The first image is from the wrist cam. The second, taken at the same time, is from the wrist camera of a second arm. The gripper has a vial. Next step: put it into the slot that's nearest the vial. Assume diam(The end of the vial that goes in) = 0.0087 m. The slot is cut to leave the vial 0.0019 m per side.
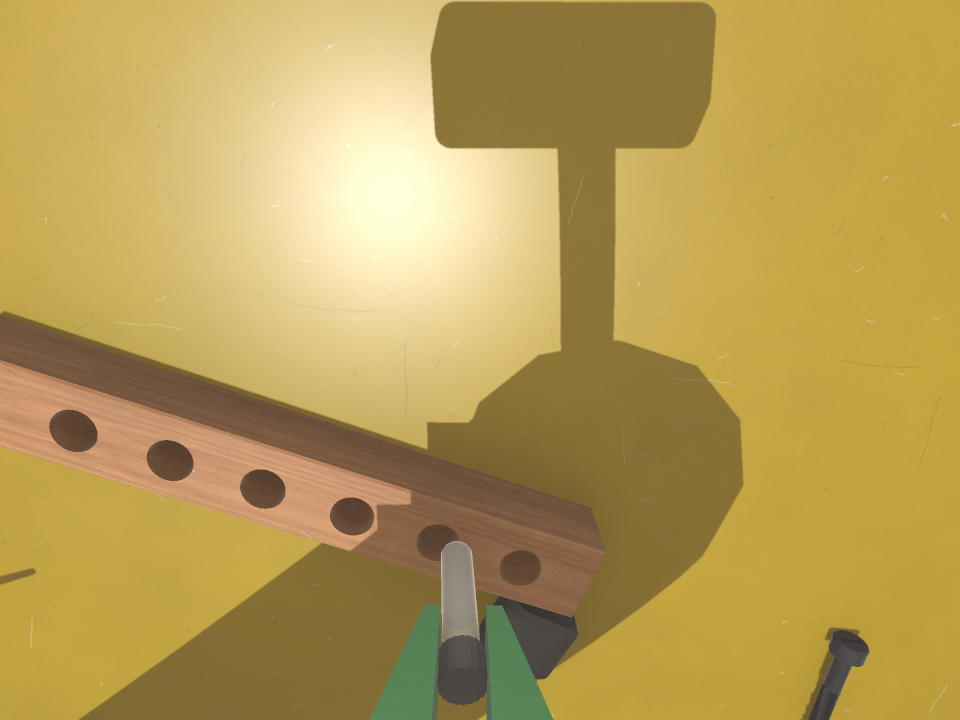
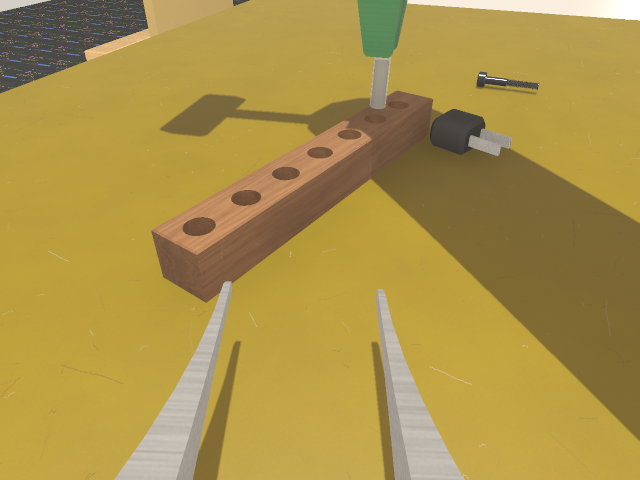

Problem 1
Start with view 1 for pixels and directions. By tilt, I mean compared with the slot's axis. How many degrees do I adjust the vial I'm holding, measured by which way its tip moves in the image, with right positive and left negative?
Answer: 3.2°
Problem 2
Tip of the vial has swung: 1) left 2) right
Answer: 1
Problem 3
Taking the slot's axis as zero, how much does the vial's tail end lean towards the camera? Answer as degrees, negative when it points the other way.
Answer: -1.2
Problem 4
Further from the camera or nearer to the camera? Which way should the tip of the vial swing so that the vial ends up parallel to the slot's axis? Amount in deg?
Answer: further, 1.2°
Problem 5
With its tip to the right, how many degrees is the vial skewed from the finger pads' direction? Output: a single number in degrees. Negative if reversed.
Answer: -3.1
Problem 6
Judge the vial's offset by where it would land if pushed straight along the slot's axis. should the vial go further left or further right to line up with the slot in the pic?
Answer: further left
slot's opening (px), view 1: [437, 542]
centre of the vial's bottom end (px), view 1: [456, 552]
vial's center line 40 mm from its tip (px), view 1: [462, 672]
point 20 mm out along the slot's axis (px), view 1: [434, 590]
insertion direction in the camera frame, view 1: [-0.02, -0.32, 0.95]
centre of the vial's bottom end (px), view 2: [377, 106]
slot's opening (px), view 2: [375, 118]
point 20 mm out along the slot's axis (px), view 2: [377, 82]
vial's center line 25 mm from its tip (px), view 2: [382, 59]
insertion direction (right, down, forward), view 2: [0.00, 0.80, 0.59]
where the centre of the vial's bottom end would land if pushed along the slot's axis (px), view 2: [376, 115]
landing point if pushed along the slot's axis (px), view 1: [456, 542]
